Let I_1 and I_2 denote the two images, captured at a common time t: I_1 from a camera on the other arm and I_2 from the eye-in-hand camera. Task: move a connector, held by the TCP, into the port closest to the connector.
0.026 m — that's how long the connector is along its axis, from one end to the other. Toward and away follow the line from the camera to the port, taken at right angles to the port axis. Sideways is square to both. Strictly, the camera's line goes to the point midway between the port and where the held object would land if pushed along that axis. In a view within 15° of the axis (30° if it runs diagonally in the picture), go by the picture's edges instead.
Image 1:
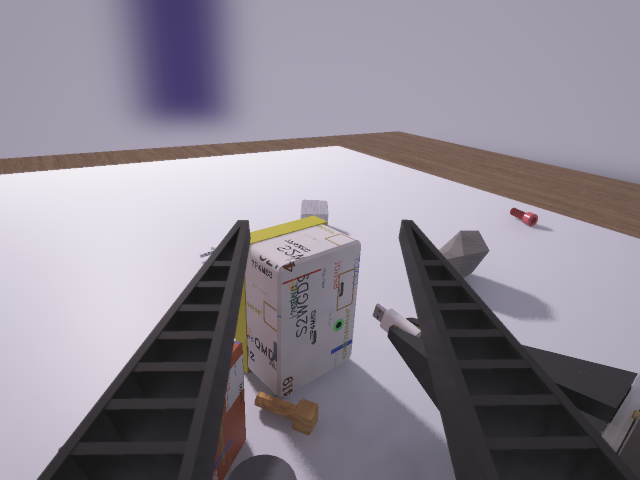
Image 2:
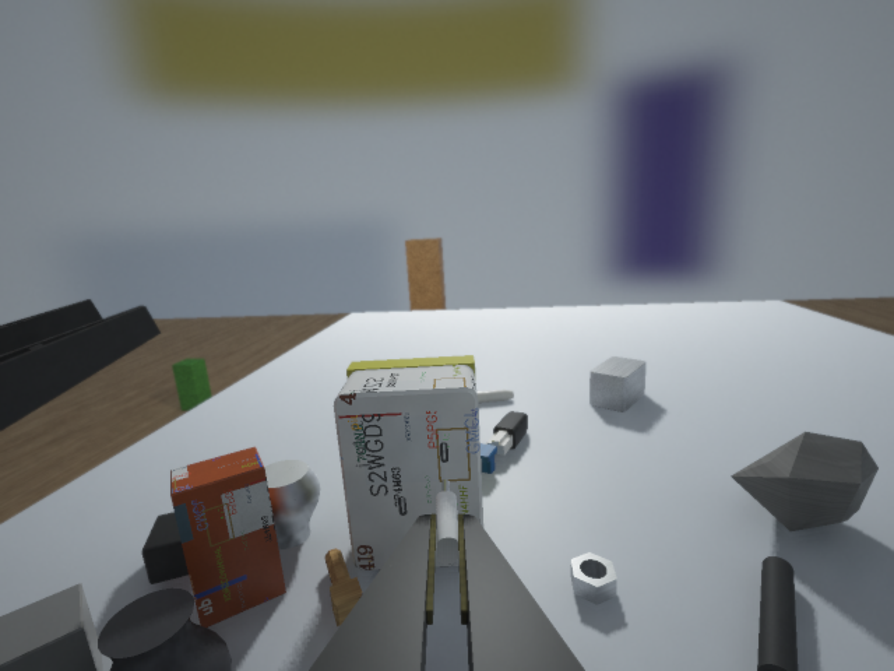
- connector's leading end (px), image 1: (375, 309)
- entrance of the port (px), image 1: (341, 289)
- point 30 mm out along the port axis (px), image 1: (383, 313)
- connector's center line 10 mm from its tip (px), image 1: (390, 321)
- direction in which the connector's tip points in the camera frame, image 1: [-0.66, -0.47, 0.58]
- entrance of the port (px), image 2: (444, 452)
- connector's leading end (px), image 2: (445, 488)
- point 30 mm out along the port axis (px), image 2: (443, 496)
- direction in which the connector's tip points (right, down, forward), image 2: [-0.03, -0.41, 0.91]
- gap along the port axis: 24 mm
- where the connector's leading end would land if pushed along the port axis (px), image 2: (445, 453)
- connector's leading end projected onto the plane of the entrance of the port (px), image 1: (342, 290)

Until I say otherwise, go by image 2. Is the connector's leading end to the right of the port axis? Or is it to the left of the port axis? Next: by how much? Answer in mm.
right, 1 mm

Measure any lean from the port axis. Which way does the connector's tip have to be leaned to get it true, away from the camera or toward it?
Away

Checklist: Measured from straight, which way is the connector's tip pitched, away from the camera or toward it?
The tip is pitched 10° toward the camera.

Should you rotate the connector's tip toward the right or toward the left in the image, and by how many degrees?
Toward the right, 2°

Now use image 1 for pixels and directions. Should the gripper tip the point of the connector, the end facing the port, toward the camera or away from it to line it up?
Away from it
